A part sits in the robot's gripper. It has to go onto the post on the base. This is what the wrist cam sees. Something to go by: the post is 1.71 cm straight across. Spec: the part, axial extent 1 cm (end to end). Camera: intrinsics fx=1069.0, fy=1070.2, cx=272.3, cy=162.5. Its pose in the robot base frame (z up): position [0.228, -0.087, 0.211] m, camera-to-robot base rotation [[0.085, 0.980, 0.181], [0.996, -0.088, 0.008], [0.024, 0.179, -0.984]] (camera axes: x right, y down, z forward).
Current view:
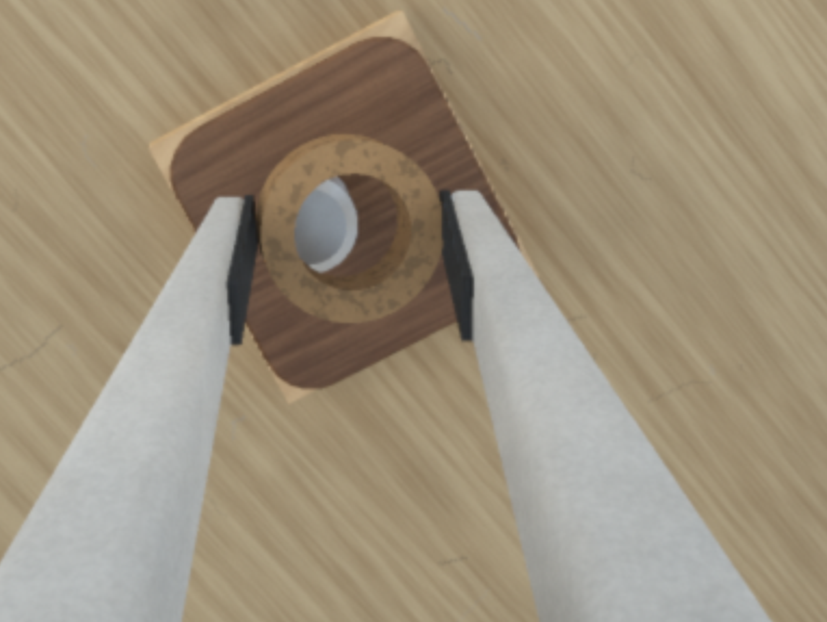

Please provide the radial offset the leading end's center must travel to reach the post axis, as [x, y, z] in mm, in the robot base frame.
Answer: [0.9, -5.8, -0.1]

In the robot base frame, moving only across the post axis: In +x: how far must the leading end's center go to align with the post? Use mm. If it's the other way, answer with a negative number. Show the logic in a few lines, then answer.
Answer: Move right ≈ -5.7 mm, along [0.08, 1.00, 0.03]
Move down in the image ≈ 1.4 mm, along [0.99, -0.09, 0.06]
x: -5.7 × 0.08 + 1.4 × 0.99 = 0.9 mm
So: 0.9

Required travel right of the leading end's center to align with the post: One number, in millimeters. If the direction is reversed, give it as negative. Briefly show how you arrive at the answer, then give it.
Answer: Leading end at [342, 221], post at [308, 227]
Gap along the axis ≈ 2.3 mm
Pushed straight on, it lands at [341, 218]
Its miss has a component of 33.7 px right
Scale that way ≈ 5.9 px/mm
Offset = 33.7 / 5.9 = 5.7 mm
So: -5.7

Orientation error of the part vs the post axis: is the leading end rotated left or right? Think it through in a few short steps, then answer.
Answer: Leading end at [342, 221]
10 mm back along its center line: [353, 232]
If it were straight, that would be at [346, 232]
The difference has a component of 7.2 px right
At about 6.33 px/mm, that's 7.2 / 6.33 = 1.1 mm
Its back end leans asin(1.1 / 10) = 6° that way, so its leading end points left
So: Left

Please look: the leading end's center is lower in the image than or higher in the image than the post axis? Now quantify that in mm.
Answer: 1.4 mm higher
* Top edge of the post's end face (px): [308, 188]
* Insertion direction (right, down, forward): [0.01, -0.12, 0.99]
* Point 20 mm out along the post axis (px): [311, 250]
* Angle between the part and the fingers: 16 deg
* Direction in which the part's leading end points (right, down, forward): [-0.10, -0.12, 0.99]
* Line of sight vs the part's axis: 14 deg
